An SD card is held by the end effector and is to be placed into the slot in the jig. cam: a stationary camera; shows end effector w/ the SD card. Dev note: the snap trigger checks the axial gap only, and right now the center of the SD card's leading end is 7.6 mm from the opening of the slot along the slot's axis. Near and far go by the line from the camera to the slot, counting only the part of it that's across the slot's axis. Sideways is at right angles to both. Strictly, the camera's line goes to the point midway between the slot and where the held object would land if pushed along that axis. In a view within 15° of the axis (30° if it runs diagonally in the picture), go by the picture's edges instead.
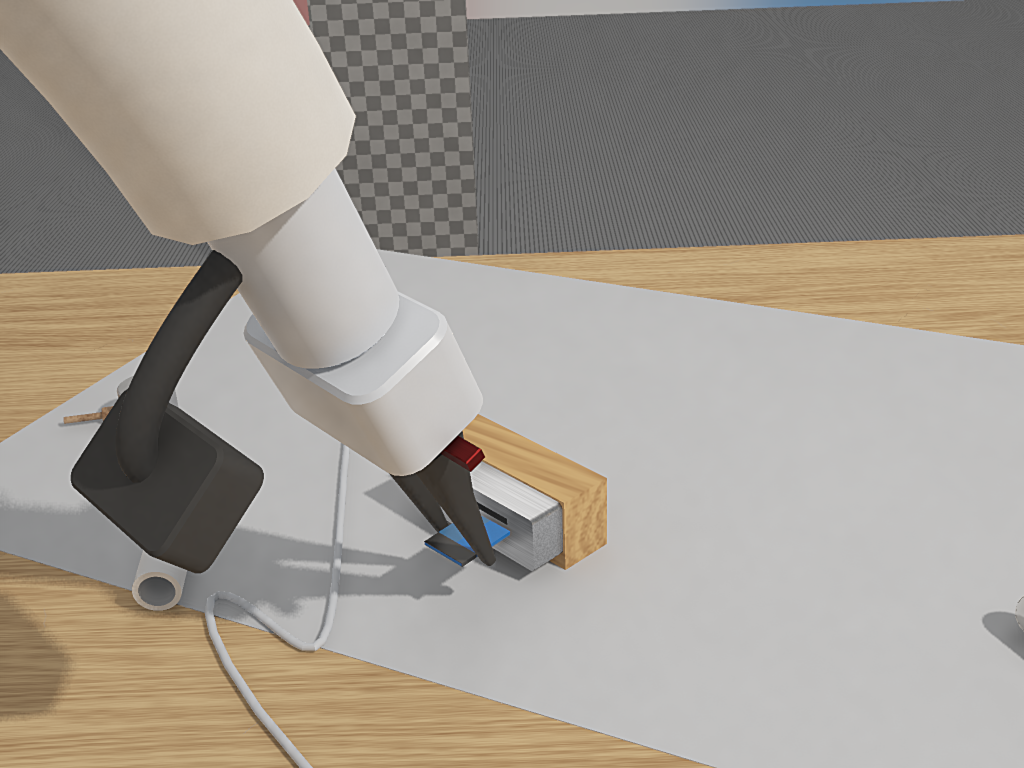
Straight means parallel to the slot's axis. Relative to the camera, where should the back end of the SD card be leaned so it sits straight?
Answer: Away from the camera

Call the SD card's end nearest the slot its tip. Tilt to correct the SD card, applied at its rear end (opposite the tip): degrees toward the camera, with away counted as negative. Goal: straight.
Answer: -3°

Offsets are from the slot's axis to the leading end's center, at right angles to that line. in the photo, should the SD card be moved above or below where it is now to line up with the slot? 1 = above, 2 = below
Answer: 1

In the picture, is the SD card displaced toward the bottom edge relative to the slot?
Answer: Yes

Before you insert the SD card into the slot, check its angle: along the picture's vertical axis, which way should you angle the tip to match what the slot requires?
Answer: Down

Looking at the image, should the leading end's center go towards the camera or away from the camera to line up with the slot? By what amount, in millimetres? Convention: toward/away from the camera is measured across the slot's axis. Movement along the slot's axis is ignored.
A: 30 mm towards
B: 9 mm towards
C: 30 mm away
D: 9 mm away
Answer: D

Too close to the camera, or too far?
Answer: Too close.

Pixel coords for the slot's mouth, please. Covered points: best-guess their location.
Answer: (488, 511)

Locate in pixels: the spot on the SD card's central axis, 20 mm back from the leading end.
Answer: (461, 542)

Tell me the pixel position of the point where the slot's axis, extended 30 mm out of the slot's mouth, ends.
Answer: (441, 538)

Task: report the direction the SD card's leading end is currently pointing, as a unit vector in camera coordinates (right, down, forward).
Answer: [0.67, -0.37, 0.65]

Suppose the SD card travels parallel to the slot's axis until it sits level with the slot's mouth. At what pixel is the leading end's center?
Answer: (503, 515)

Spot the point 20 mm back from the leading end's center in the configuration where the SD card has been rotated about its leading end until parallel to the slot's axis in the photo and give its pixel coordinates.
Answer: (459, 540)

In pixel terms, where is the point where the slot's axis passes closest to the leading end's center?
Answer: (476, 518)
